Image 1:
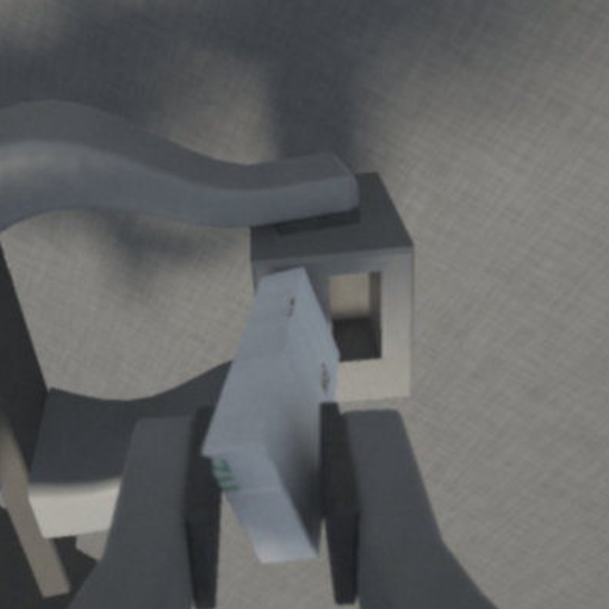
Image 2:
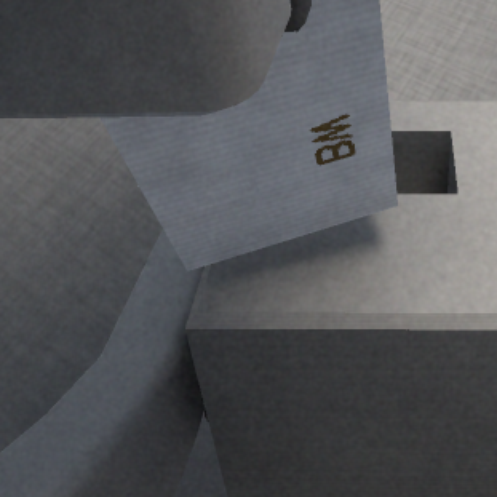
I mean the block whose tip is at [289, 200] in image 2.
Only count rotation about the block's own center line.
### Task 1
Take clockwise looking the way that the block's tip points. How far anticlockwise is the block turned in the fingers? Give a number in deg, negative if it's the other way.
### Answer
20

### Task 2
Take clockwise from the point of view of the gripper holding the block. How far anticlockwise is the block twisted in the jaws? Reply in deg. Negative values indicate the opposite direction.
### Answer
20

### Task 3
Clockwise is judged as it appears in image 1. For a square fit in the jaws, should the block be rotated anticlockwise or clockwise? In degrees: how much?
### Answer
clockwise, 20 deg
